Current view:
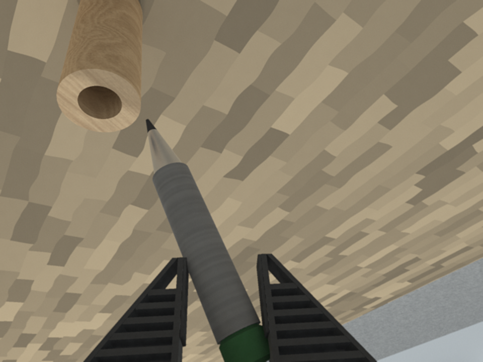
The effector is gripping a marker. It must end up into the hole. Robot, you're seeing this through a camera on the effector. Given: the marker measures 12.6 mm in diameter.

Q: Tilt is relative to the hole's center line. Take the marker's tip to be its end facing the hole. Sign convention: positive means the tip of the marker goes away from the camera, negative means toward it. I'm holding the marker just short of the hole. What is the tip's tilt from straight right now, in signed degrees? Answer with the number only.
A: -3
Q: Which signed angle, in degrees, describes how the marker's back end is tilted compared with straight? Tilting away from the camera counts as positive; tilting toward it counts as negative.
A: +3°
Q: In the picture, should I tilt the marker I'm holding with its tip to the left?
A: No
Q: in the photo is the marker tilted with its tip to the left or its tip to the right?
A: left
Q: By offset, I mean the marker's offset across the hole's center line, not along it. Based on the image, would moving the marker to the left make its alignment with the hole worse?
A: No
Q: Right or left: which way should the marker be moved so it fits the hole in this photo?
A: left
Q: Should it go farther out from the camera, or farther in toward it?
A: Farther in toward the camera, 4.9 mm.
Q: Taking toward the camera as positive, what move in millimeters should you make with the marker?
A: 4.9 mm
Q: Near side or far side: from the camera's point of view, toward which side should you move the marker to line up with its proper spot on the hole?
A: Near side
